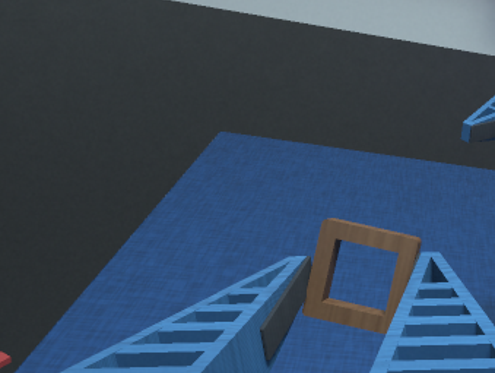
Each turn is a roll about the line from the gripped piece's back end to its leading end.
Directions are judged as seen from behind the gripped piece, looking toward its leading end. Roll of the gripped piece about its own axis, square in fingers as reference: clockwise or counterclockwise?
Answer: Clockwise
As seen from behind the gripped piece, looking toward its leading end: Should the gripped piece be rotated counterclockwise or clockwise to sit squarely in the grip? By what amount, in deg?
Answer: 14° counterclockwise
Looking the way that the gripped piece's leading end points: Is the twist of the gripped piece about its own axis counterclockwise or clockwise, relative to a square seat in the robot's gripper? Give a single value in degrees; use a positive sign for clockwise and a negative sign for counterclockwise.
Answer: 14
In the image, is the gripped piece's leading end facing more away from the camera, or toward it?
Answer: Away
